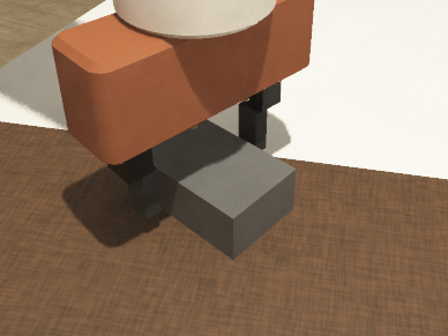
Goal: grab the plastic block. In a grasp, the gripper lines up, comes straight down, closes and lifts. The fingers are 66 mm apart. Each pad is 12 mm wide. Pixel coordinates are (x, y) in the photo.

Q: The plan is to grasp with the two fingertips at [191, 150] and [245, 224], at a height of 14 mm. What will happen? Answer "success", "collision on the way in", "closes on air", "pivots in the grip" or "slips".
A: collision on the way in
